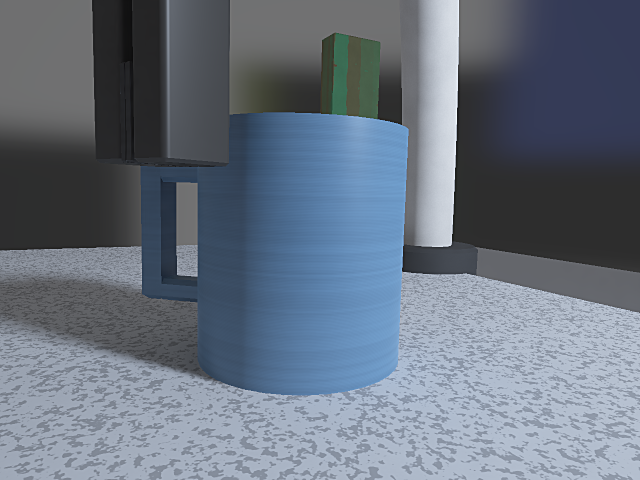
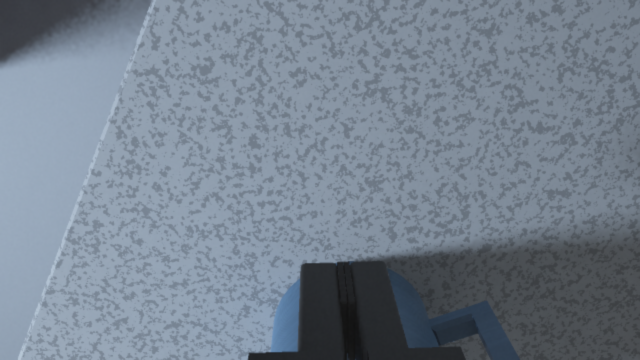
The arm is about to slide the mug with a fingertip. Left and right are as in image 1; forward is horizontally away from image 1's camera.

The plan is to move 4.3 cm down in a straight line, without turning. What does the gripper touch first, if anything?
Nothing
